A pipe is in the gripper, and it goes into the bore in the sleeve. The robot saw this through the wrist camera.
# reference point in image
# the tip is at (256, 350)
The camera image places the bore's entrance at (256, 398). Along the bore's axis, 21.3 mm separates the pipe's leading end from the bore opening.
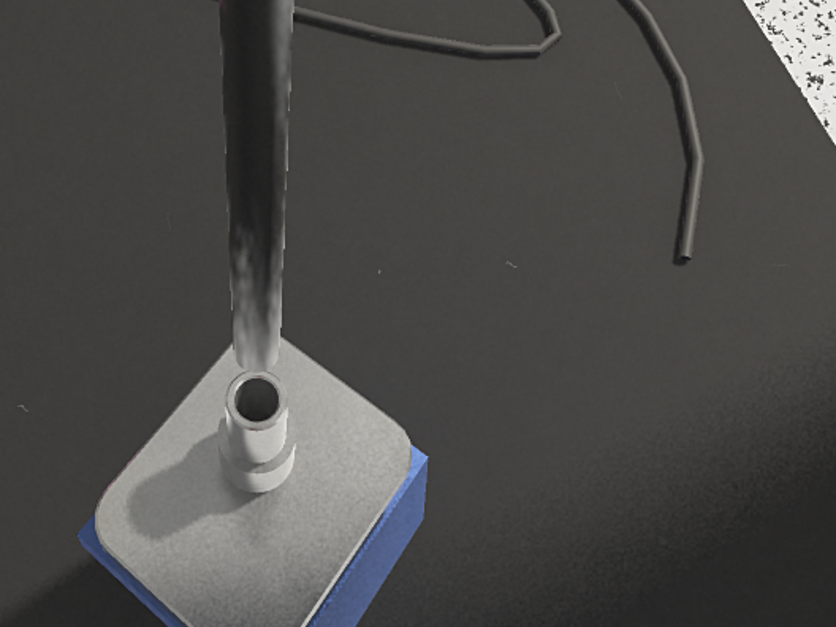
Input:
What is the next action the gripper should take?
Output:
It's lined up and straight, so guide it straight in.
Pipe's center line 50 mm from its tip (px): (256, 192)
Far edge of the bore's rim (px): (256, 377)
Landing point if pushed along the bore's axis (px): (256, 398)
